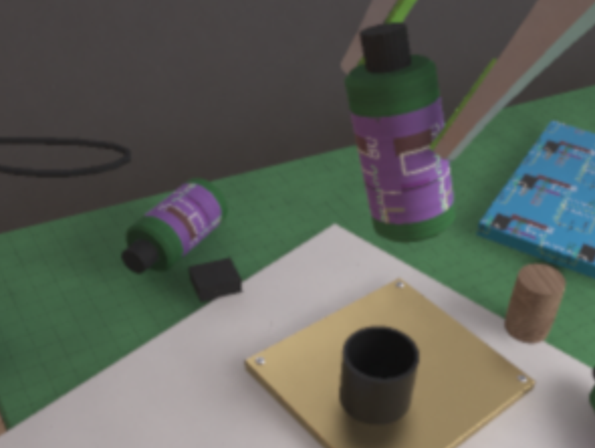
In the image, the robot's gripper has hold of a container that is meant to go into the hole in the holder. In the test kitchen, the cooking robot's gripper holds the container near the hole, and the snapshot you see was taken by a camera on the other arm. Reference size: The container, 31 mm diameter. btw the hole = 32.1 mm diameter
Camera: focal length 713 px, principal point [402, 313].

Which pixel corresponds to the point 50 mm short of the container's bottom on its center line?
[393, 93]
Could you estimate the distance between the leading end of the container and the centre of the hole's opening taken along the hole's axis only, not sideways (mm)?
80.7 mm
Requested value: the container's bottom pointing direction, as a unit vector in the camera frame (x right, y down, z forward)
[0.16, 0.83, 0.54]
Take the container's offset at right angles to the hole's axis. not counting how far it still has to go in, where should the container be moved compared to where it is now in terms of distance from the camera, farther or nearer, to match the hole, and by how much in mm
farther, 9.7 mm
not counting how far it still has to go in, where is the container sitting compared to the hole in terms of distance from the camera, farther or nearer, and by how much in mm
nearer, 9.7 mm
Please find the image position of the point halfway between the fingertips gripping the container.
[394, 114]
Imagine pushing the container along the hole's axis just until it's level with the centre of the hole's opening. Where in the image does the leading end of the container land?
[392, 370]
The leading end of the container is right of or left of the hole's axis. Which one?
right
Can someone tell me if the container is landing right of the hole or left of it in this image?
It's landing right of it.
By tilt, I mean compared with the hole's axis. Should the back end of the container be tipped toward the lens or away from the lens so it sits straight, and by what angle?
Toward the lens, 8°
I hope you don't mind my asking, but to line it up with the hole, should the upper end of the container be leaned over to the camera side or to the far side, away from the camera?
Camera side
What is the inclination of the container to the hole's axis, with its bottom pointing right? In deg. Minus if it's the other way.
16
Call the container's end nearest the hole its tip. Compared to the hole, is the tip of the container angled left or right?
Right.
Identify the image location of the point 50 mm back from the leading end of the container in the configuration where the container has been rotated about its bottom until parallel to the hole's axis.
[434, 101]
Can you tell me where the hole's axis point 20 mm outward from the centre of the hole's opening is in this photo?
[385, 321]
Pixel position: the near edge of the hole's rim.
[377, 378]
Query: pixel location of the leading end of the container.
[414, 225]
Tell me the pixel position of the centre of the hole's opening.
[381, 352]
